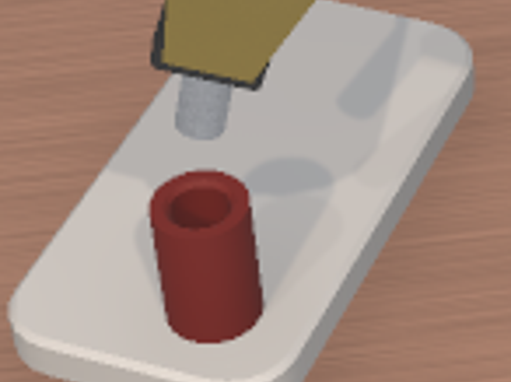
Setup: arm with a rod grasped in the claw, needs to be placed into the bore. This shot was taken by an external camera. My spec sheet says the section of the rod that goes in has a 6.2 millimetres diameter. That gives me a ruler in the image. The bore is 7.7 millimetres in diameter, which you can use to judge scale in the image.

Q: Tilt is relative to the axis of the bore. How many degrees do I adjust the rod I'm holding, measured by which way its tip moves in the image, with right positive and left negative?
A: 14.1°
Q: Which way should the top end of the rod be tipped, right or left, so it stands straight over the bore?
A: It should be tipped left.
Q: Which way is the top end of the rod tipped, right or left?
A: It's tipped right.
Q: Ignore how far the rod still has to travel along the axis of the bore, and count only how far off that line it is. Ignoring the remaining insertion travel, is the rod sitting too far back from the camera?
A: No.
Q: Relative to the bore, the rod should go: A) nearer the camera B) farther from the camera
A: B
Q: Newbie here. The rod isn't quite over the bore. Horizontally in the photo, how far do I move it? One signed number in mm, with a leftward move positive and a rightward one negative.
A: +1.4 mm
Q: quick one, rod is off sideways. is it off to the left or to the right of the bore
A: to the right
